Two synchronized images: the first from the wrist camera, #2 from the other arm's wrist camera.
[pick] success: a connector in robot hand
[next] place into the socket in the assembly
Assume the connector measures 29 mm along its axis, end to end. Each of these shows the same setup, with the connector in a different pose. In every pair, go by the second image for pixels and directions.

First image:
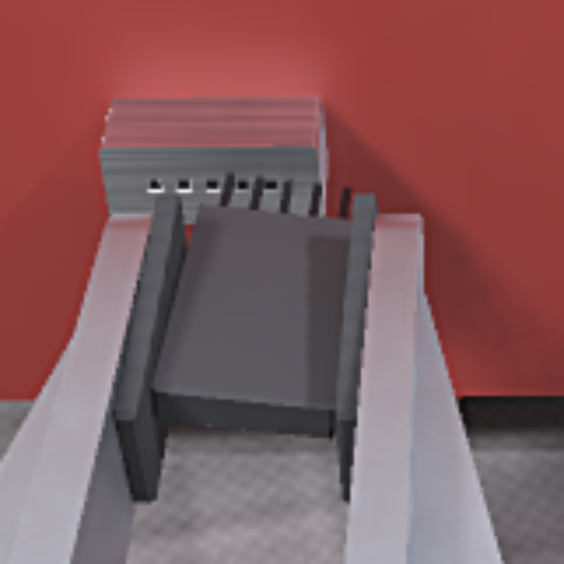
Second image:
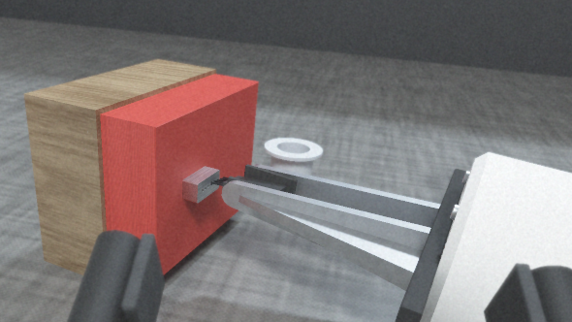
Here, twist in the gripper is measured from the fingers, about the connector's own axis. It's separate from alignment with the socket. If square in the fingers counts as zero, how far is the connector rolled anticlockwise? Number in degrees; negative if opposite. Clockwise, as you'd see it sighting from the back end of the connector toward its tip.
-7.0

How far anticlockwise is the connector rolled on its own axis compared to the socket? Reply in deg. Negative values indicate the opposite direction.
-7.1
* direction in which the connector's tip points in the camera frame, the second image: [-0.88, -0.22, 0.42]

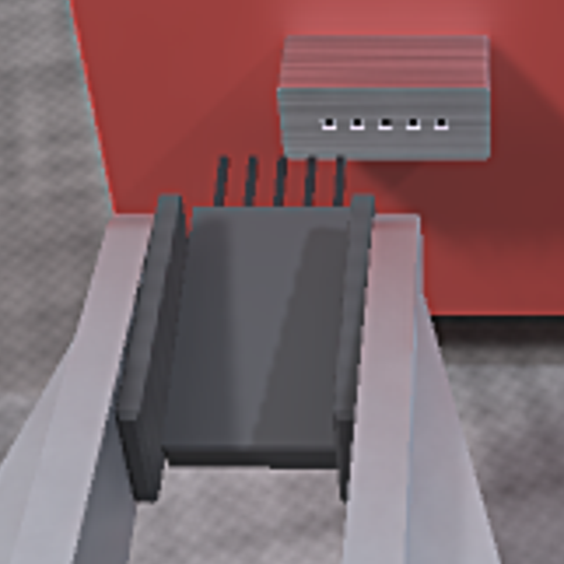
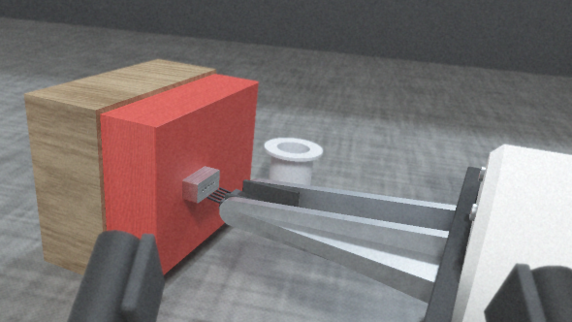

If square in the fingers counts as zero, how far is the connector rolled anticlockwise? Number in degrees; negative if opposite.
0.0

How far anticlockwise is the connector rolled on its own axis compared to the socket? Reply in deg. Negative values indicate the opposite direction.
0.0
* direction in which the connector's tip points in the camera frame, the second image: [-0.87, -0.38, 0.30]

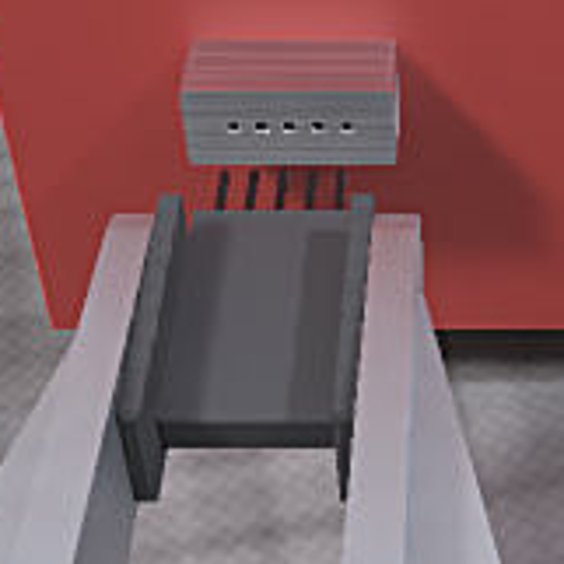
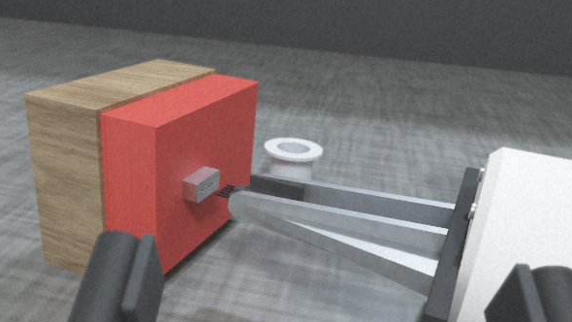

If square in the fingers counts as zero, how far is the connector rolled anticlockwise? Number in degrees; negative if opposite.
0.0

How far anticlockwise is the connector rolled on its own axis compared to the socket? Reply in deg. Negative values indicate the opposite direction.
0.0
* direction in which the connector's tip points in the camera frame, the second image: [-0.89, -0.26, 0.37]

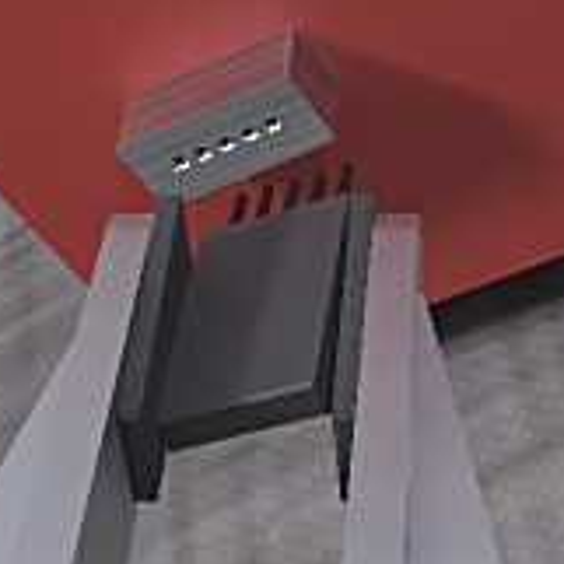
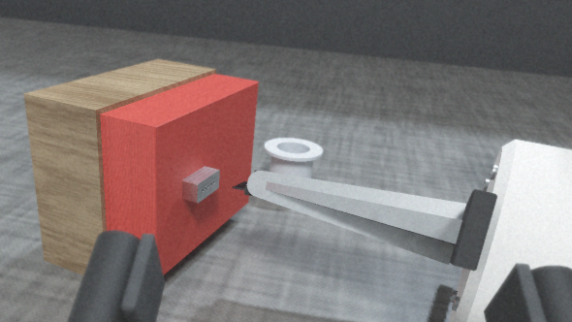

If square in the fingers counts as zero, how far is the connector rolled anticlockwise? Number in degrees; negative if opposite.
20.6

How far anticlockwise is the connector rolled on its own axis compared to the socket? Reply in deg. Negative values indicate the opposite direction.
-7.1
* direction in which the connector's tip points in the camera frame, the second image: [-0.89, -0.17, 0.42]
